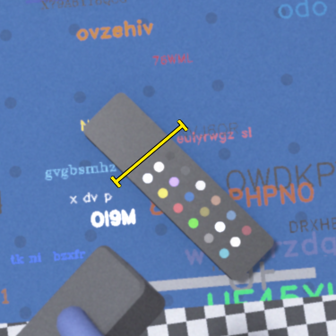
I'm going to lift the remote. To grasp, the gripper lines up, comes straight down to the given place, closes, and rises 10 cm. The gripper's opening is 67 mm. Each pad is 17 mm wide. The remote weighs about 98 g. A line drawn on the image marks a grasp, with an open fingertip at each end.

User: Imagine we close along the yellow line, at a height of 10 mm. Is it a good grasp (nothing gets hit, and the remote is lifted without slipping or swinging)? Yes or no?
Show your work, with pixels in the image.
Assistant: Open fingertips: [115, 181] and [182, 125]
Way in: clear.
The fingers overlap it by 7 mm from their tips.
Width at the pads: 44 mm
Once gripped, the pads press on it head-on.
Weight: about 98 g
Center of mass: [177, 186], 33 mm horizontally from the middle of where it's gripped
The pads can hold that.
Answer: Yes
